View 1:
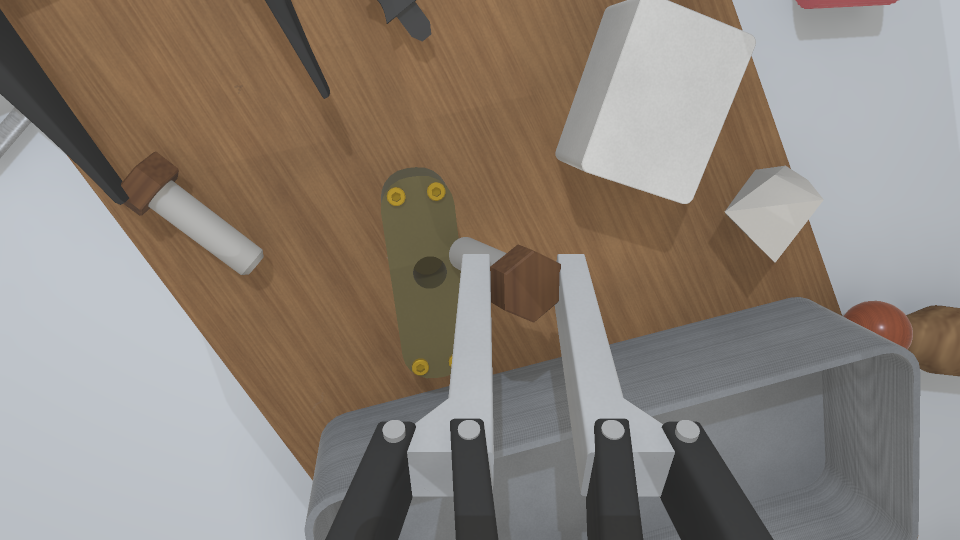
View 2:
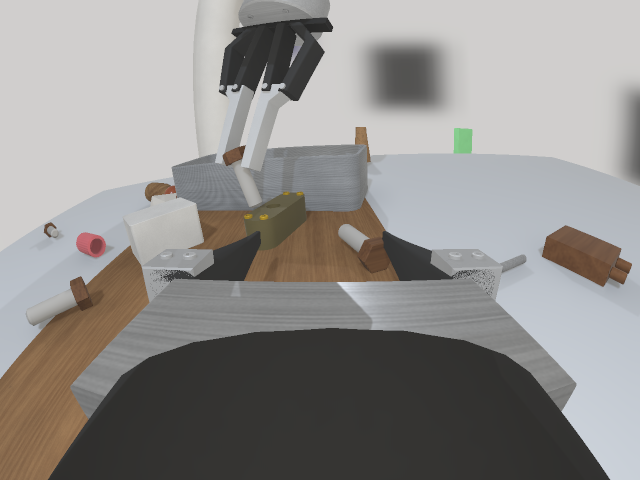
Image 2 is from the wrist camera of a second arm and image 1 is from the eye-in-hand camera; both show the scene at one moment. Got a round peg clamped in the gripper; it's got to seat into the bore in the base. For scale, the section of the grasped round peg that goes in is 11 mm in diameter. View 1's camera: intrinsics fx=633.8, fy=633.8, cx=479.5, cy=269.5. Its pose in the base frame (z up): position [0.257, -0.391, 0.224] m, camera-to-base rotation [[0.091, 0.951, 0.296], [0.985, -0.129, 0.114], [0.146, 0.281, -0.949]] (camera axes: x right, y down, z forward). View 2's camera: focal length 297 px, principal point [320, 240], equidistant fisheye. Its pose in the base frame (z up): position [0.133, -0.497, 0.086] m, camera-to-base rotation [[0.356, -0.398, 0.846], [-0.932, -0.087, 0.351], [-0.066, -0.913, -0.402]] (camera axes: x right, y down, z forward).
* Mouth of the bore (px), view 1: [430, 272]
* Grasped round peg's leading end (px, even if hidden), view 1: [462, 252]
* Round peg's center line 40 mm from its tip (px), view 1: [522, 281]
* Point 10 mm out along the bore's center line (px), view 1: [432, 281]
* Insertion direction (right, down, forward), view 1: [-0.15, -0.28, 0.95]
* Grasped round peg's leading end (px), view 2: [256, 206]
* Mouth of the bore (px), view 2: [273, 205]
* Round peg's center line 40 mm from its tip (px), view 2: [236, 157]
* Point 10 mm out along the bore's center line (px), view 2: [271, 193]
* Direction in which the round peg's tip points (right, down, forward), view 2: [0.35, 0.90, 0.28]
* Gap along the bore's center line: 0.0013 m
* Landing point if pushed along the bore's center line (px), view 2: [256, 207]
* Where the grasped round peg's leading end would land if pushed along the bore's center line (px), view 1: [461, 251]
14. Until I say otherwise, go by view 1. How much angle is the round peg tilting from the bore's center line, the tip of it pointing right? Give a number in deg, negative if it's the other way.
-17
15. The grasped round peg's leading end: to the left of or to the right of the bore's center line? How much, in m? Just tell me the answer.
Right, 0.0123 m
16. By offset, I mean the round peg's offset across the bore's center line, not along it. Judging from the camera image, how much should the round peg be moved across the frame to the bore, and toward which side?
12.3 mm toward the left
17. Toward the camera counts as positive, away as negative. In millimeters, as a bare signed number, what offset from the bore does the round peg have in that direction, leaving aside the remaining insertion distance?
3.3
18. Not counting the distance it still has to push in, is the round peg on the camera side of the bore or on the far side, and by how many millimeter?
On the camera side, 3.3 mm.
